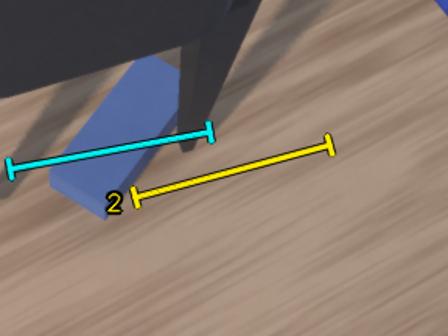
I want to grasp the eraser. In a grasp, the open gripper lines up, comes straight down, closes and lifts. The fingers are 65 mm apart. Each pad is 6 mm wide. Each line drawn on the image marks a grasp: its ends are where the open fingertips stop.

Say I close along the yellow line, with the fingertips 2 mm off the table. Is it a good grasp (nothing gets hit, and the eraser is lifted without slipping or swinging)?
No
